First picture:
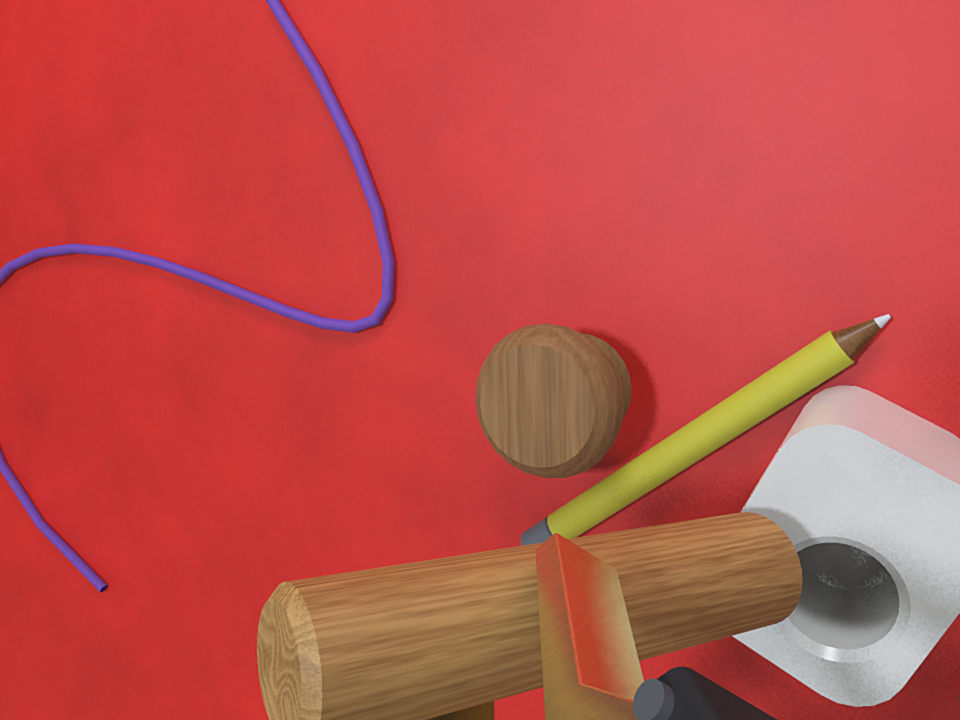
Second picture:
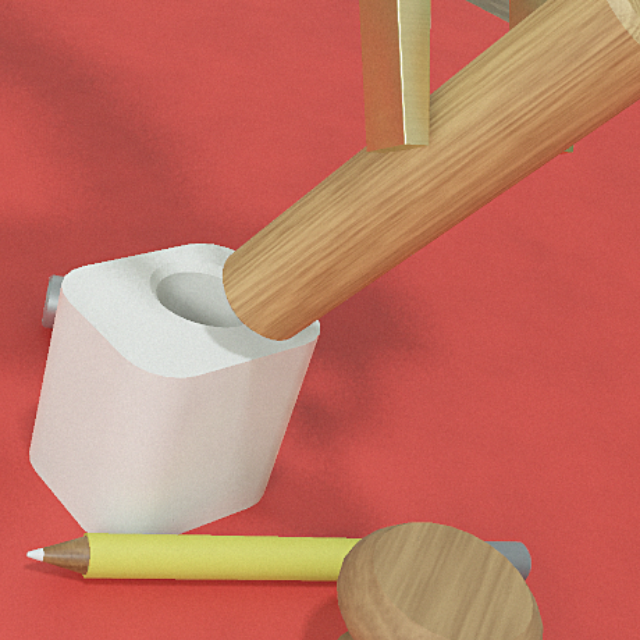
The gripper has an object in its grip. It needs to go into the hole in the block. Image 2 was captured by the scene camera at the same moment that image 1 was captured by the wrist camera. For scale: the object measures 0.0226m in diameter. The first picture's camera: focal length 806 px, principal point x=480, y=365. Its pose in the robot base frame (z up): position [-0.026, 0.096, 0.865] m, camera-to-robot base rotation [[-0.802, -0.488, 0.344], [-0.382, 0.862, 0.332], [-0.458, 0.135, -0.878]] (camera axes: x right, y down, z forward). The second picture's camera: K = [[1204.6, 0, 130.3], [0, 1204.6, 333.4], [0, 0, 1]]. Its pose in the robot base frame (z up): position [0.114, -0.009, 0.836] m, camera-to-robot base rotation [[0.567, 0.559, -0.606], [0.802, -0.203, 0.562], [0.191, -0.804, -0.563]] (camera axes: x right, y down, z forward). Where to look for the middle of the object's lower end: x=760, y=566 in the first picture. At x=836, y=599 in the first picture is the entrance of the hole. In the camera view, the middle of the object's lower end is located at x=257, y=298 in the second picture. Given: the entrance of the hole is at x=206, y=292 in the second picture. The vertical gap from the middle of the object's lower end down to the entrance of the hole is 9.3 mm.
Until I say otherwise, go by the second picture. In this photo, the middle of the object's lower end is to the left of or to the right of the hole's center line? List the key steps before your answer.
Tip at x=257, y=298, hole at x=206, y=292
Gap along the axis ≈ 9.3 mm
Pushed straight in, it lands at x=247, y=332
Its miss has a component of 49.7 px right
Scale that way ≈ 4.37 px/mm
Offset = 49.7 / 4.37 = 11.4 mm
=> right
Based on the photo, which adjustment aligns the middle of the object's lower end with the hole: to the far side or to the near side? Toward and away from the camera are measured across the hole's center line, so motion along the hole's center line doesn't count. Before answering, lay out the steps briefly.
The second picture: tip at x=257, y=298, hole at x=206, y=292
The first picture: tip at x=760, y=566, hole at x=836, y=599
Let g be the gap along the axis, d the offset away from the second picture's camera, and s the offset to the right in the second picture
s ≈ 11.4 mm
In the second picture it looks 1.6 mm out along the axis: 0.85 g + 0.52 d - 0.01 s = 1.6
In the first picture it looks -2.6 mm out along the axis: 0.39 g + 0.85 d + 0.34 s = -2.6
Solving: g = 9.3 mm, d = -11.9 mm
=> far side
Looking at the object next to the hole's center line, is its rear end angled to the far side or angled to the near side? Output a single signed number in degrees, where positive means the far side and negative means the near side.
-14
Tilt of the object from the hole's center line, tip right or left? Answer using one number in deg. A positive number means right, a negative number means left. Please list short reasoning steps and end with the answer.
Tip at x=257, y=298
50 mm back along its center line: x=422, y=176
If it were straight, that would be at x=321, y=90
The difference has a component of 119.0 px right
At about 5.18 px/mm, that's 119.0 / 5.18 = 23.0 mm
Its rear end leans asin(23.0 / 50) = 27° that way, so its tip points left
=> -27
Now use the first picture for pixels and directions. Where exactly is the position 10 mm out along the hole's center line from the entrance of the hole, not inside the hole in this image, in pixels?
x=832, y=619
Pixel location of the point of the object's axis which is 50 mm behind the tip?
x=570, y=606
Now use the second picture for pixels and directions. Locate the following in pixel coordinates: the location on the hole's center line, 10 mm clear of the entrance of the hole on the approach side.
x=216, y=256
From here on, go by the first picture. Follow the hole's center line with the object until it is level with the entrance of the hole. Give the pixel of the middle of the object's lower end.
x=766, y=551
